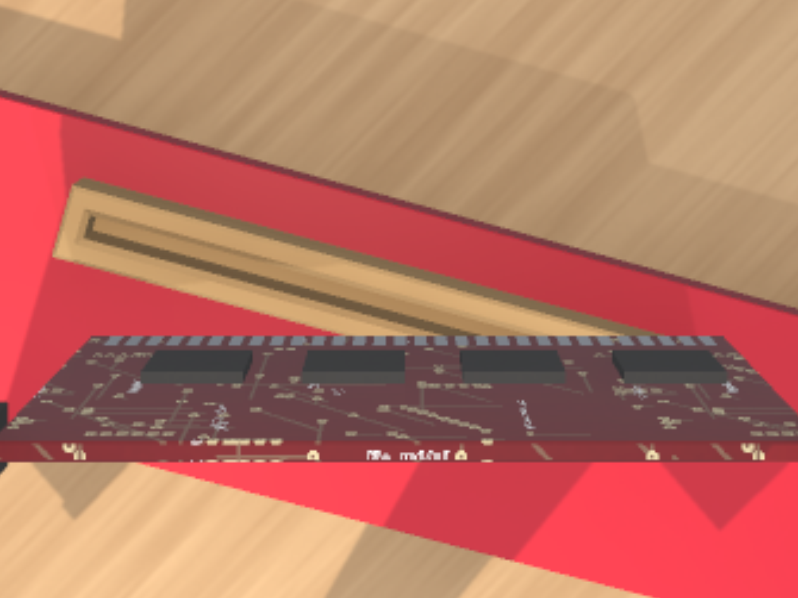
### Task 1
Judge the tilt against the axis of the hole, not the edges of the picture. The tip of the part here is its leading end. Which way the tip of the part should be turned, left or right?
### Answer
It should be turned to the left.
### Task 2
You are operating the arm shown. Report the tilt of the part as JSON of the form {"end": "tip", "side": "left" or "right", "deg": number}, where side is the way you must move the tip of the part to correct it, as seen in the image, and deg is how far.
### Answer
{"end": "tip", "side": "left", "deg": 3}
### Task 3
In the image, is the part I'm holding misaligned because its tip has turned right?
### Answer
Yes
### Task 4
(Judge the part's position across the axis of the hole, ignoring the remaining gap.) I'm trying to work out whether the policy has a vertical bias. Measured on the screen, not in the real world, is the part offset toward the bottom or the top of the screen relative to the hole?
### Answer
Bottom
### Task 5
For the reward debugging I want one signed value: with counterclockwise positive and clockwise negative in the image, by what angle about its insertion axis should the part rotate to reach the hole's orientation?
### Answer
-16°
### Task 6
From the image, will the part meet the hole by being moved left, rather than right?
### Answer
Yes
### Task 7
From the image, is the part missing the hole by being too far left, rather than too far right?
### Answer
No
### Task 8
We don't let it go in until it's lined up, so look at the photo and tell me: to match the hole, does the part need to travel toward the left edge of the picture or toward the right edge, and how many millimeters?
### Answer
Toward the left edge, 2 mm
